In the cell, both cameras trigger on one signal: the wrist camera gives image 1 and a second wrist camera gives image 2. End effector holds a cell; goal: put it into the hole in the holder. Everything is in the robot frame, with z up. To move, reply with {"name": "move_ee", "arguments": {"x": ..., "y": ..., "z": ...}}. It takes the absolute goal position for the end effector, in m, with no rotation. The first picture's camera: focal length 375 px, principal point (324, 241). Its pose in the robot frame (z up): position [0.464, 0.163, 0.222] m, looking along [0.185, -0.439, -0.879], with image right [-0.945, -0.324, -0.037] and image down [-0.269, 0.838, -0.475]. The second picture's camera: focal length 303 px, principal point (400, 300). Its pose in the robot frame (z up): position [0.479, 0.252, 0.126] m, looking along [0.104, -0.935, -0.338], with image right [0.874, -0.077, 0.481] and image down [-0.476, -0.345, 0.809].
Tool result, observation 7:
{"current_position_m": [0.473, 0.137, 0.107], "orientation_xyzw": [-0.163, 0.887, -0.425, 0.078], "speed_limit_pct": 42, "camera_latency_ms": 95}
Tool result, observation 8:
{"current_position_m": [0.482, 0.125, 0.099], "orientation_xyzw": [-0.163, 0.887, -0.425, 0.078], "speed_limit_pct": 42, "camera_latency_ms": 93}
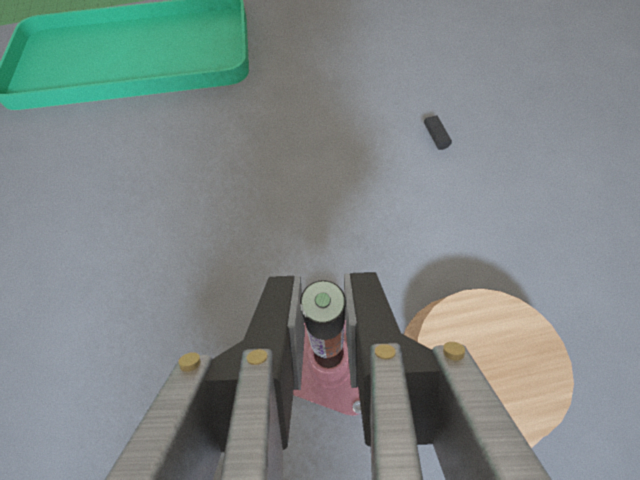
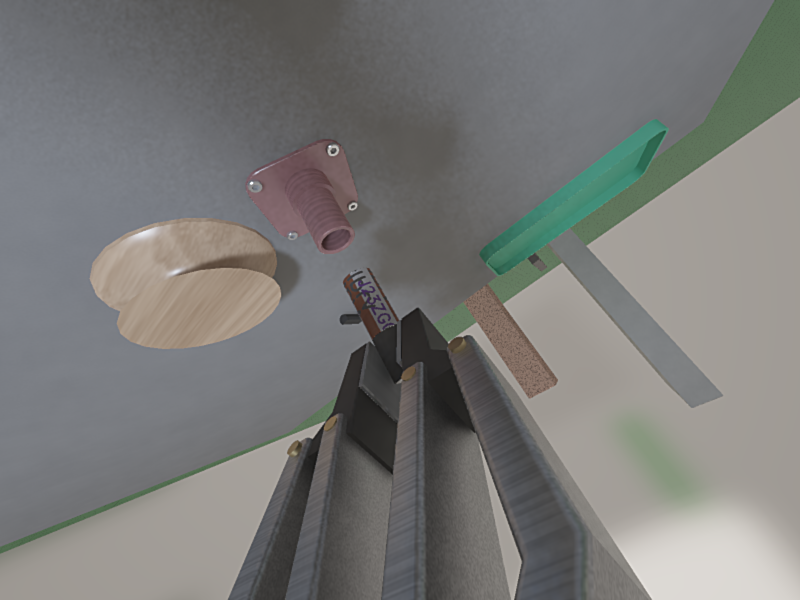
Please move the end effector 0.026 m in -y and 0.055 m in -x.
{"name": "move_ee", "arguments": {"x": 0.427, "y": 0.099, "z": 0.099}}
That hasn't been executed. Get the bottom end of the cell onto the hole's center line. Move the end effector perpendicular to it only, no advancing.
{"name": "move_ee", "arguments": {"x": 0.482, "y": 0.125, "z": 0.099}}
